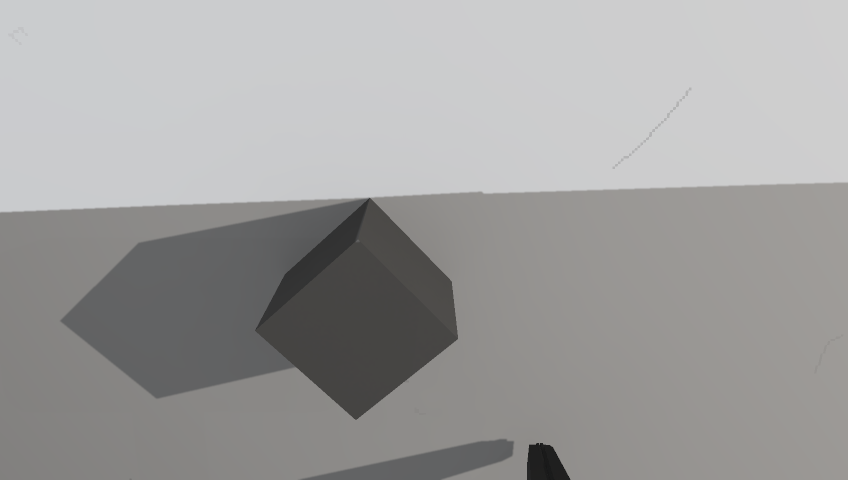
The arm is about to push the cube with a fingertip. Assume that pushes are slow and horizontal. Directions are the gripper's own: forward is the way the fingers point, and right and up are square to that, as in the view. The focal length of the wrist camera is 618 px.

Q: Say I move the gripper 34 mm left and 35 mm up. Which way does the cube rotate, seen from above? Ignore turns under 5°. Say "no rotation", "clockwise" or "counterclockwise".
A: no rotation

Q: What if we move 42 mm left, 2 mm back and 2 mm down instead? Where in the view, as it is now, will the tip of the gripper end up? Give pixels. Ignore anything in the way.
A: [365, 460]

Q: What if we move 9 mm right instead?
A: [574, 453]

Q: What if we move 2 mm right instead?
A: [547, 452]

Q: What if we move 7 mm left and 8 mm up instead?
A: [512, 423]

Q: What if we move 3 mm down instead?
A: [537, 463]
